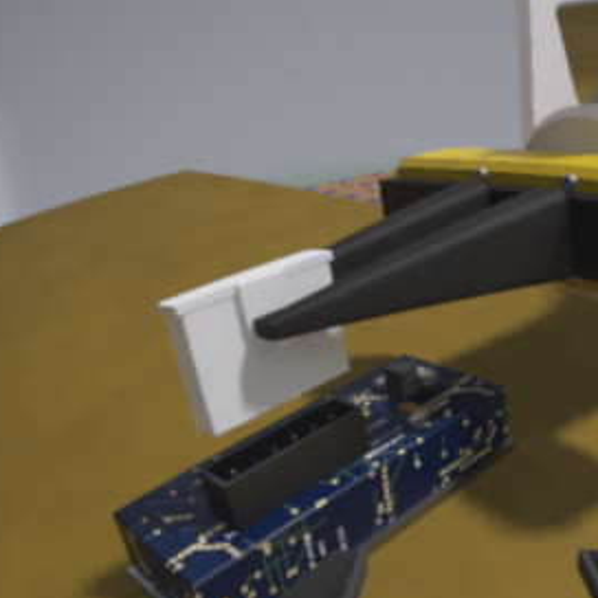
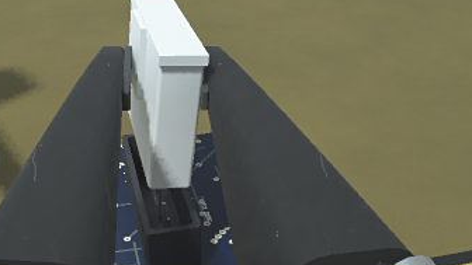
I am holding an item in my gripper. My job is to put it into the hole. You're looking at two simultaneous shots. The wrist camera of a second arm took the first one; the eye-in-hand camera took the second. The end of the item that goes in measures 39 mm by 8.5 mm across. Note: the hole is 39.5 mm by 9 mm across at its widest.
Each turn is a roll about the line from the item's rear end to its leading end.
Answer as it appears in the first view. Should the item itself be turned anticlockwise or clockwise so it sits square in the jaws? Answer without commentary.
Clockwise

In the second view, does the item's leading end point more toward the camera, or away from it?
Away

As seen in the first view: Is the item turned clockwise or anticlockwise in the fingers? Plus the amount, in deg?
Anticlockwise, 8 deg

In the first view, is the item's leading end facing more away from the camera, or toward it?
Away
